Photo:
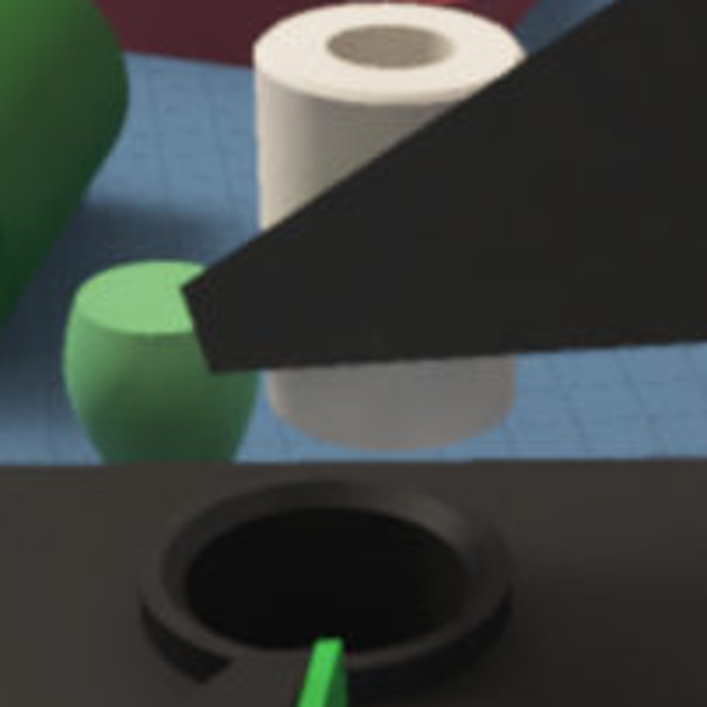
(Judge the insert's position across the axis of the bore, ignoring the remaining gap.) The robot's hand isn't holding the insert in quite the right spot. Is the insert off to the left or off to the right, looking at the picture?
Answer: It's off to the right.
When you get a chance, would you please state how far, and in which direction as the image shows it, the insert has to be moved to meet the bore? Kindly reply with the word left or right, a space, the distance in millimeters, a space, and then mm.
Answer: left 5.9 mm
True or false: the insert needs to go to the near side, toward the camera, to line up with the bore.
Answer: True
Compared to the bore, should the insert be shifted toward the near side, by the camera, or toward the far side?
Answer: Toward the near side, 2.8 mm.
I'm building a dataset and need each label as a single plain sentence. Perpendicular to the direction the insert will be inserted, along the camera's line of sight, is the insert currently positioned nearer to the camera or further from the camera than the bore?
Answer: It is positioned further from the camera.
